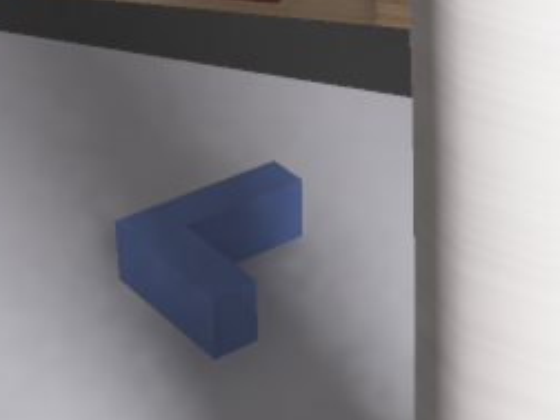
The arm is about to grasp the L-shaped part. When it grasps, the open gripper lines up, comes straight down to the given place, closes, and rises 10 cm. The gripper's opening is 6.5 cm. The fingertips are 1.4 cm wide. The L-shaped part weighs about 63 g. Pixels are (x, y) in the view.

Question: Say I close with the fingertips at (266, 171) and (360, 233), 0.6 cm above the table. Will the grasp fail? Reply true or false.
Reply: true
